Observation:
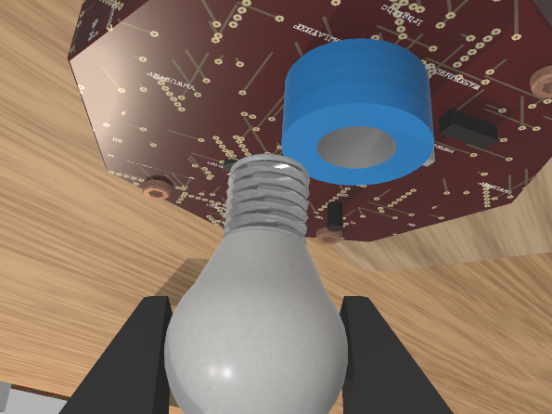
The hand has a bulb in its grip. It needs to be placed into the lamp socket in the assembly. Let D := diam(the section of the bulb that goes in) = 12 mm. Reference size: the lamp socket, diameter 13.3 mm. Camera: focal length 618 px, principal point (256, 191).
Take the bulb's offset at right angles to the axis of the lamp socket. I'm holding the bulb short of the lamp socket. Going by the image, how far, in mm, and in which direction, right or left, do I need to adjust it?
13.5 mm, right
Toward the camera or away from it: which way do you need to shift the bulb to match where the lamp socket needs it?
Away
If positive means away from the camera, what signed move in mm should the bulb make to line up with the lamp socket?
+11.9 mm
